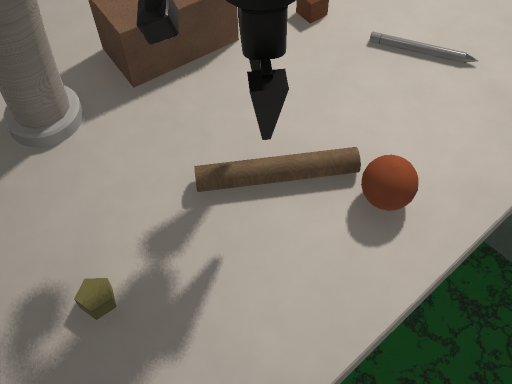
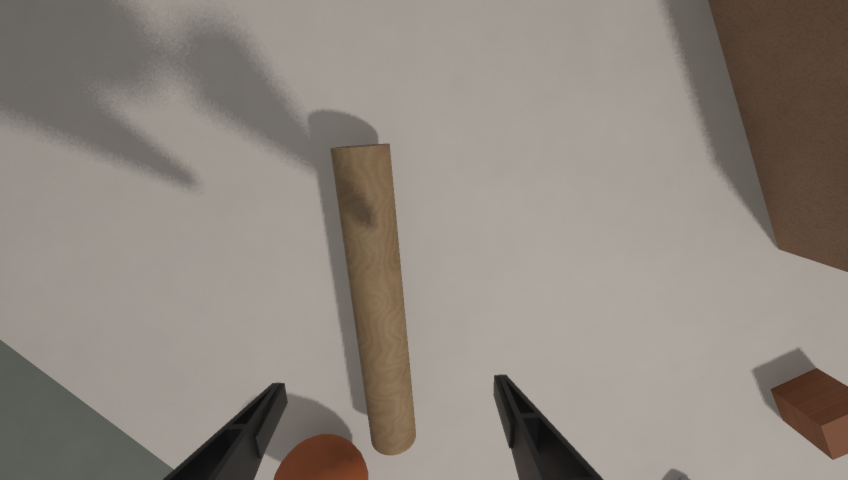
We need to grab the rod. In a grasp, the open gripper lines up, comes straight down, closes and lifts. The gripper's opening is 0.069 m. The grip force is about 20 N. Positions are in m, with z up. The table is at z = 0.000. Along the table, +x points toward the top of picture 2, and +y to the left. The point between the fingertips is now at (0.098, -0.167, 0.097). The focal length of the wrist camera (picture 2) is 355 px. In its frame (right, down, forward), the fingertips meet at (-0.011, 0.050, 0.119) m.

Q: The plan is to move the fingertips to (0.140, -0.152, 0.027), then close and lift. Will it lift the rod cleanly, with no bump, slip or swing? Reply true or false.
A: false

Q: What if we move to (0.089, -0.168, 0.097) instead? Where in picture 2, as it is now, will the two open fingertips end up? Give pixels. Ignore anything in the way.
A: (291, 413) and (493, 405)

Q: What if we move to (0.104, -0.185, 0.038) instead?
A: (364, 295) and (505, 291)

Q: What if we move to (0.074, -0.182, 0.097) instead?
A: (337, 446) and (532, 439)

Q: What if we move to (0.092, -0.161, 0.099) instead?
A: (267, 411) and (475, 403)

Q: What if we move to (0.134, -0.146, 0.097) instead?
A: (203, 293) and (432, 285)

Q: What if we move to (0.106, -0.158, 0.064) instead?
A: (289, 321) and (456, 315)

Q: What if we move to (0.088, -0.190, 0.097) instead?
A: (358, 416) and (558, 408)

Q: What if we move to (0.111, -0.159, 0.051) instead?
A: (300, 294) and (455, 289)
